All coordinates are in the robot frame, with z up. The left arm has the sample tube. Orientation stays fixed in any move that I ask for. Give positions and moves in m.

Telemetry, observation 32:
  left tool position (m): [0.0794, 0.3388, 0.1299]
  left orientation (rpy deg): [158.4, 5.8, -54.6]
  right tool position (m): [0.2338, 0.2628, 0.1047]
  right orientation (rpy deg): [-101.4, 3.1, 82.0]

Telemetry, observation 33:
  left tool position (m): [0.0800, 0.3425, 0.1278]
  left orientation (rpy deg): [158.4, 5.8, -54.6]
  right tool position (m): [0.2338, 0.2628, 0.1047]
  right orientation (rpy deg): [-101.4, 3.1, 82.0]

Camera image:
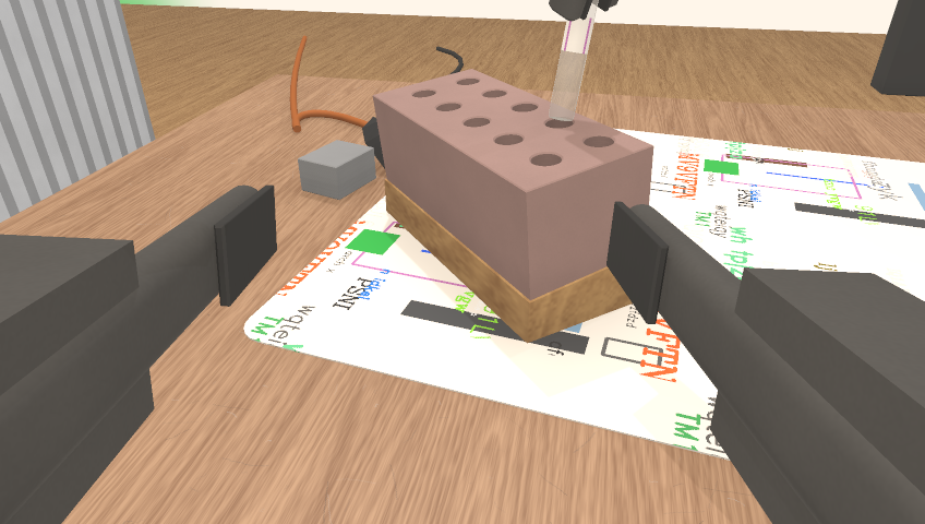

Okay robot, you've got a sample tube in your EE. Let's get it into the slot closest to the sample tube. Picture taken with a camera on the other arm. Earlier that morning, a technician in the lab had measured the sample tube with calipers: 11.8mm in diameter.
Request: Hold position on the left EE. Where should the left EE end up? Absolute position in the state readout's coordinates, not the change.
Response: [0.0800, 0.3425, 0.1278]
